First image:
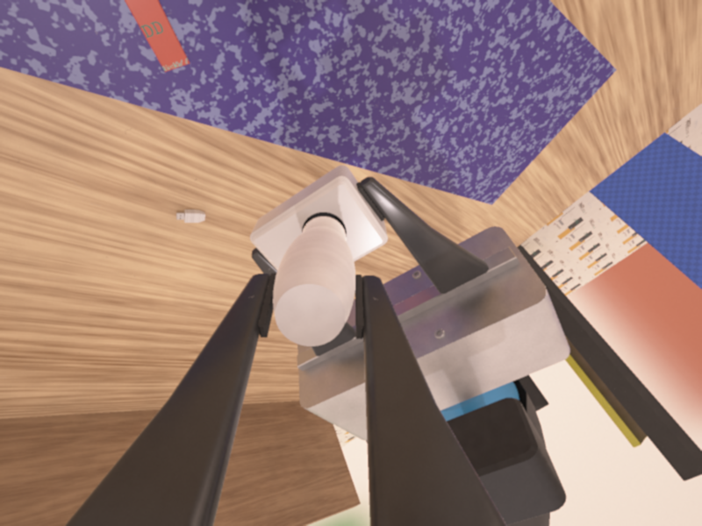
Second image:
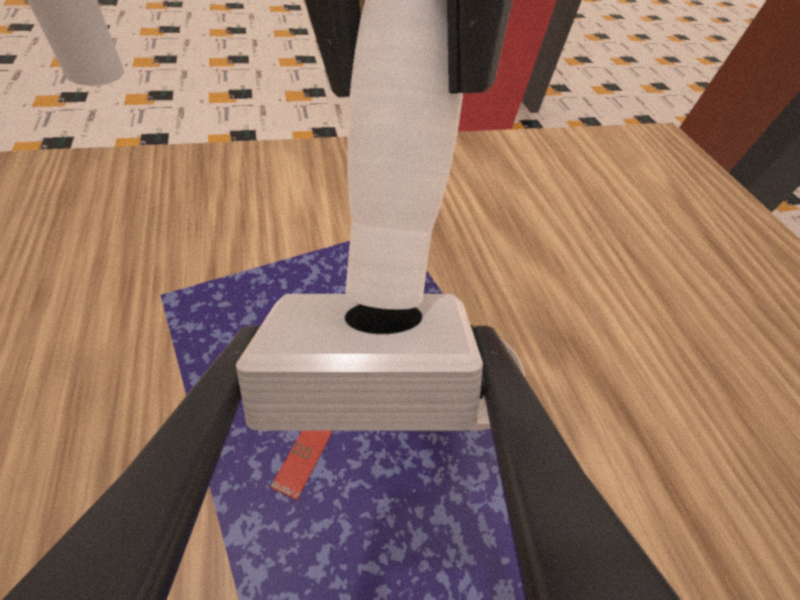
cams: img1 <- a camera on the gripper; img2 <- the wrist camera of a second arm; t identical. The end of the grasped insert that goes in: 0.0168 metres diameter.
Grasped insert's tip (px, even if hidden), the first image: (323, 237)
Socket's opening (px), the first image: (324, 232)
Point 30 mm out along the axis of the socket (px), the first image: (319, 274)
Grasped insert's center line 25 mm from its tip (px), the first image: (320, 259)
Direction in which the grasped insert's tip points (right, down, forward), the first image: [-0.02, -0.34, 0.94]
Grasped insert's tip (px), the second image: (383, 298)
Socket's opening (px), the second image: (383, 315)
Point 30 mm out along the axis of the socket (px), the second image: (381, 177)
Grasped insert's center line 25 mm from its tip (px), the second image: (396, 180)
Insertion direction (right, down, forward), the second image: [0.00, 0.92, 0.40]
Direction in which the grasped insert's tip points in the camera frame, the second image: [-0.12, 0.96, 0.25]
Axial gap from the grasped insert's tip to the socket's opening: 4.3 mm
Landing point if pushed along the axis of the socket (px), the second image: (384, 316)
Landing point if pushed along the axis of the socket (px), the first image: (324, 232)

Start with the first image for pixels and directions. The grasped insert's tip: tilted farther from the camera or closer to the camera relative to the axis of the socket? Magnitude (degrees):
11.2 deg farther

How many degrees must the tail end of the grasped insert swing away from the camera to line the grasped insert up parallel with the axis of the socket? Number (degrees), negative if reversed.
+11.2
